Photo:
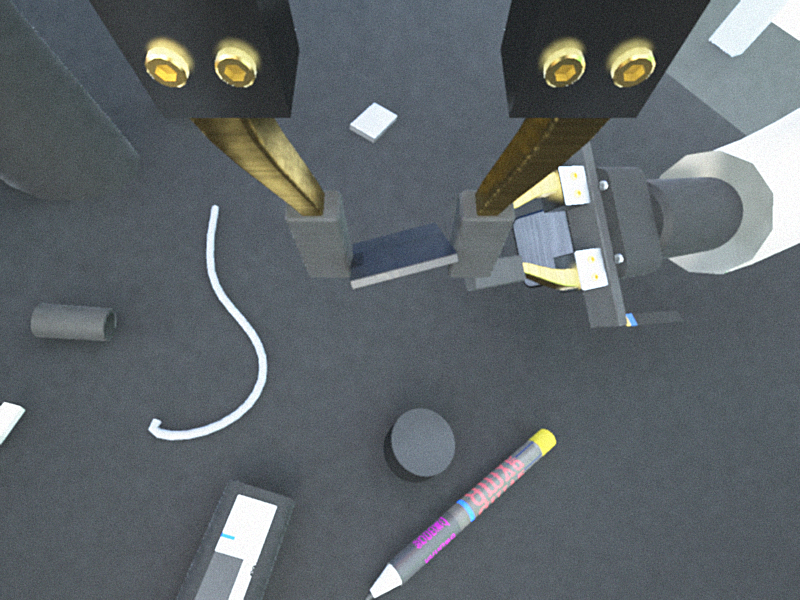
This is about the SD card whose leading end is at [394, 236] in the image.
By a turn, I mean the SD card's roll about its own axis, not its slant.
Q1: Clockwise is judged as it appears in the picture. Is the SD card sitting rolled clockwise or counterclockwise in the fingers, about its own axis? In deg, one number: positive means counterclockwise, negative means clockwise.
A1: 14
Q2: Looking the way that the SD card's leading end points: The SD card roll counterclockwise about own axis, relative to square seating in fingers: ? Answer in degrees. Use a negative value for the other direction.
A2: 14
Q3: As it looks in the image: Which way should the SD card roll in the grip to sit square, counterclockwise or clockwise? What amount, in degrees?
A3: Clockwise, 14 degrees
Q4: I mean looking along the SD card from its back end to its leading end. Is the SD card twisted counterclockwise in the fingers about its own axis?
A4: Yes
